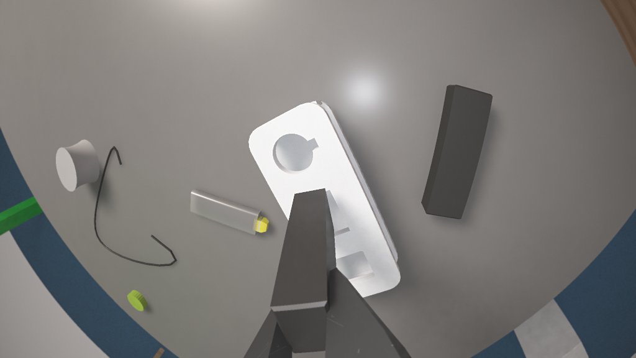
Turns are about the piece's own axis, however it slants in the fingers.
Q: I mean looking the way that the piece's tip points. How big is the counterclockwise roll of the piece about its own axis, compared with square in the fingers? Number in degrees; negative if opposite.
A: -26

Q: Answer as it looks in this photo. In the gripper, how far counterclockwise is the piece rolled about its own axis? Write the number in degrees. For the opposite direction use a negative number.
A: -26

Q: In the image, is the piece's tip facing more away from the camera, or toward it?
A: Away
